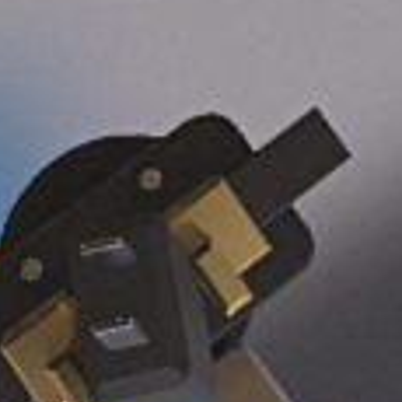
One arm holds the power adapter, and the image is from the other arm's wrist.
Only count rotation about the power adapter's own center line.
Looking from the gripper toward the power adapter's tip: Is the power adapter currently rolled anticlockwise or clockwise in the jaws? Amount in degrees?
25 degrees anticlockwise

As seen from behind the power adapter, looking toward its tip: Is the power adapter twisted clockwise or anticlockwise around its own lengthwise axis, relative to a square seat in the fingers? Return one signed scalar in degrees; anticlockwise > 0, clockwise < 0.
+25

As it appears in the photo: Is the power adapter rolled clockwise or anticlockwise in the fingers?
clockwise

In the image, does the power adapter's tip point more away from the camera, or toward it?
toward
